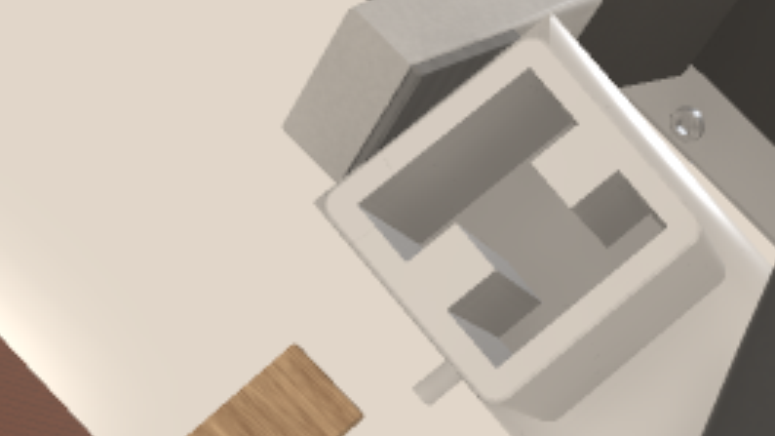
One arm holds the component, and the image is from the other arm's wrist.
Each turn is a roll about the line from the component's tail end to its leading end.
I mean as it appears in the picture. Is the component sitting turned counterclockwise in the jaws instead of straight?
no
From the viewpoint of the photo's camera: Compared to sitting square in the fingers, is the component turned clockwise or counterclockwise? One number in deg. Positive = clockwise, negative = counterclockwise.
4
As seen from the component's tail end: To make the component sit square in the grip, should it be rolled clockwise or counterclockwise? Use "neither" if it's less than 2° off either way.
clockwise
